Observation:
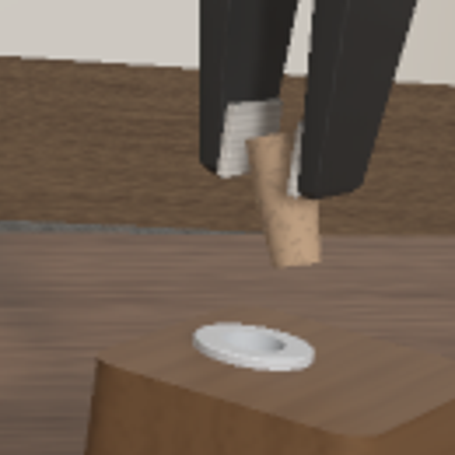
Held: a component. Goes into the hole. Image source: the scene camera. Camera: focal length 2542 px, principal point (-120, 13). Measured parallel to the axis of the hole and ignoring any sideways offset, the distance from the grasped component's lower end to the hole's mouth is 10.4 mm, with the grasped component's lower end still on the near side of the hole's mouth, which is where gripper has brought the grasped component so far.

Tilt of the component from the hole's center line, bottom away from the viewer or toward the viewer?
toward
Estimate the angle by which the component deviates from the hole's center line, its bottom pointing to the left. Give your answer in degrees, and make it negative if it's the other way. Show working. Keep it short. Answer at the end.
Bottom at (296, 265)
20 mm back along its center line: (280, 160)
If it were straight, that would be at (311, 162)
The difference has a component of 30.3 px to the left
At about 5.35 px/mm, that's 30.3 / 5.35 = 5.7 mm
Its top leans asin(5.7 / 20) = 17° that way, so its bottom points to the right
So: -17
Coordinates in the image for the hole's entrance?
(254, 341)
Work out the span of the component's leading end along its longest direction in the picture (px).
48 px
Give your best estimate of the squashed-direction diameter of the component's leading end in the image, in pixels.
1 px
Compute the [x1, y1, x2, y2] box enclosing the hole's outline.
[222, 331, 286, 351]
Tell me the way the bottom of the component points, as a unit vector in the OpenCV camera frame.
[0.14, 0.99, -0.10]
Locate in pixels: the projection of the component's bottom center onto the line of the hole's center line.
(261, 286)
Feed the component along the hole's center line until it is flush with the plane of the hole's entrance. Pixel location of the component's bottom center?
(289, 317)
